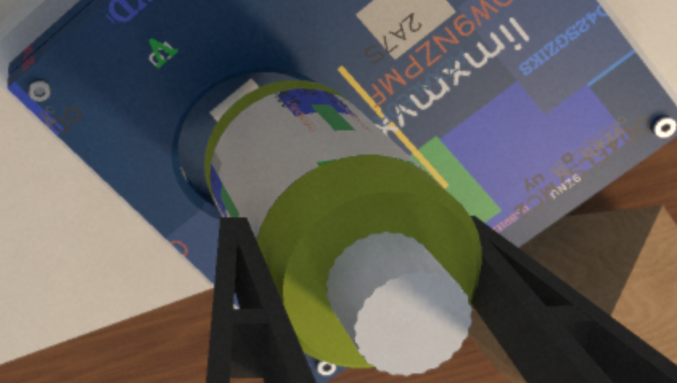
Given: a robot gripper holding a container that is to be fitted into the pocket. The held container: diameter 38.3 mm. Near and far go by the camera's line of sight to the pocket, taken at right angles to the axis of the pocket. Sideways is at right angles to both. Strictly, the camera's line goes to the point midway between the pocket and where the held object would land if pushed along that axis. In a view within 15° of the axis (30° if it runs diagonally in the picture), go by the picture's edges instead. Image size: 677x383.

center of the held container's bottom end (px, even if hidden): (284, 154)
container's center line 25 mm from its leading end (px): (324, 207)
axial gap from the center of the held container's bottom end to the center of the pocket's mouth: 12.2 mm
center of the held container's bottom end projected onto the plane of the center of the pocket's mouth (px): (270, 130)
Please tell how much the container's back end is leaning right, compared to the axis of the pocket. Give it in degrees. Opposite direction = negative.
3.8
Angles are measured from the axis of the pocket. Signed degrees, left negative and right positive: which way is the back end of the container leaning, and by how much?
+3.8°
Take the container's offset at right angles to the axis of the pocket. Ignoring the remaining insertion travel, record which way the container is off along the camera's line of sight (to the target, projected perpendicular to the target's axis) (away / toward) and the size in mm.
Toward, 3.3 mm
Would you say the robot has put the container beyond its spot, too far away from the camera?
No
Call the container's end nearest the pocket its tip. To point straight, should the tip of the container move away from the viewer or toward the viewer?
toward
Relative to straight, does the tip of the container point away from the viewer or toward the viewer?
away
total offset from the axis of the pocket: 5.5 mm
